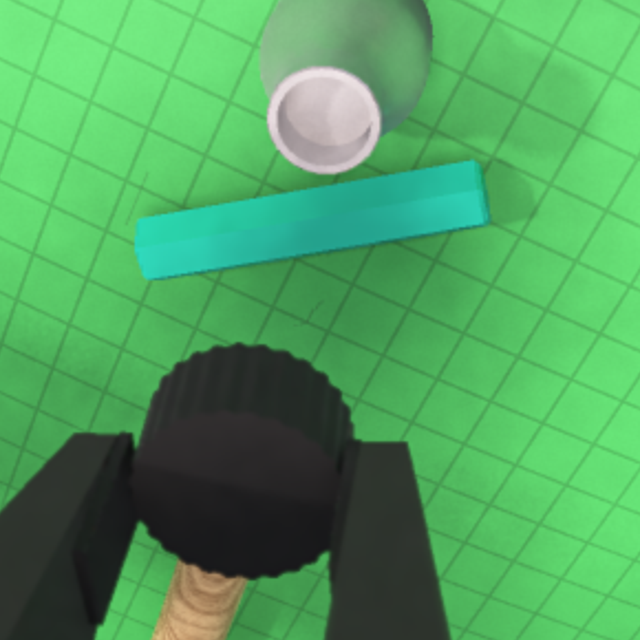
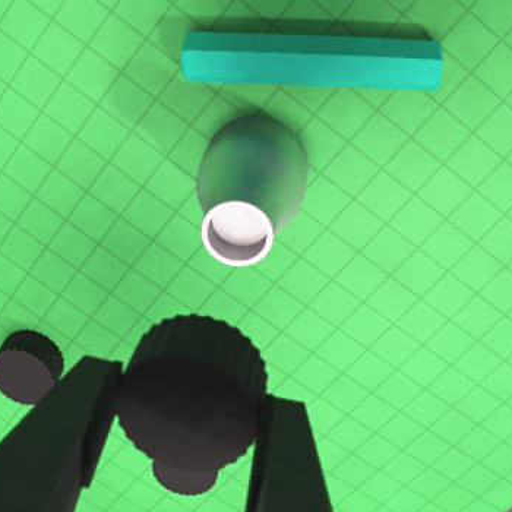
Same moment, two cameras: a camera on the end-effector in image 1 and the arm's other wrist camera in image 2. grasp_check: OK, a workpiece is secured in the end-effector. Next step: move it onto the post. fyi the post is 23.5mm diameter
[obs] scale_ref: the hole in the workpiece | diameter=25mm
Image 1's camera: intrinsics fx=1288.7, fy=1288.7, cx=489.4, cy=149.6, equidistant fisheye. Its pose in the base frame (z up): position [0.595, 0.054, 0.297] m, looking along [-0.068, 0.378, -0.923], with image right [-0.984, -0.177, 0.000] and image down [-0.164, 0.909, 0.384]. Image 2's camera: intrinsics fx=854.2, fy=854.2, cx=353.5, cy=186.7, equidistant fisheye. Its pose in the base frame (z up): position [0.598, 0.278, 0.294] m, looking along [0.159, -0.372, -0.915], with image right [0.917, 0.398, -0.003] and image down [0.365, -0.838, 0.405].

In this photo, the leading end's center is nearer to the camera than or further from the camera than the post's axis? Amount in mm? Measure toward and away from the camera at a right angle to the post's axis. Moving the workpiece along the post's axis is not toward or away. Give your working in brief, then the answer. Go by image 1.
Image 1: leading end at [250, 429], post at [323, 121]
Image 2: leading end at [199, 373], post at [236, 234]
Let g be the gap along the axis, d the offset away from image 1's camera, and s the offset to the right in image 1
s ≈ 3.1 mm
In image 1 it looks 45.1 mm out along the axis: 0.38 g + 0.92 d - 0.01 s = 45.1
In image 2 it looks 31.2 mm out along the axis: 0.47 g - 0.85 d - 0.23 s = 31.2
Solving: g = 89.6 mm, d = 12.0 mm
Answer: 12.0 mm further
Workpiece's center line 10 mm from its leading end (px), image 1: [243, 472]
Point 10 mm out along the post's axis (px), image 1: [317, 140]
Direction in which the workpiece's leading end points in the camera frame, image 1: [-0.05, -0.42, 0.91]
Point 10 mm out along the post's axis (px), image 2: [232, 249]
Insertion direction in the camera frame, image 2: [0.00, -0.40, 0.91]
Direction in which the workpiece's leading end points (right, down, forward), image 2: [0.04, -0.36, 0.93]
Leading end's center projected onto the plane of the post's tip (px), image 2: [246, 200]
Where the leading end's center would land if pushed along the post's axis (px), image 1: [322, 178]
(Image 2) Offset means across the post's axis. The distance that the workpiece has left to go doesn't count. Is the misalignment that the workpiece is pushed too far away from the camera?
No
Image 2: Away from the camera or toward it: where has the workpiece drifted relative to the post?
Toward it
